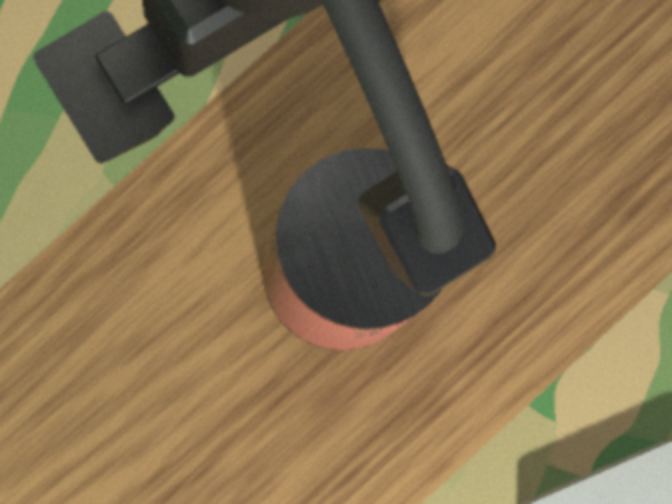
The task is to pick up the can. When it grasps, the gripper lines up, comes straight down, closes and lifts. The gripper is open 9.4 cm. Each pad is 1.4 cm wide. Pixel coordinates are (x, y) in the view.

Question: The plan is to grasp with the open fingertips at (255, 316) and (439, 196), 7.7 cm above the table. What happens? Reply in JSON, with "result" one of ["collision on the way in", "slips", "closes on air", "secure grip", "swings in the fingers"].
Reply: {"result": "secure grip"}
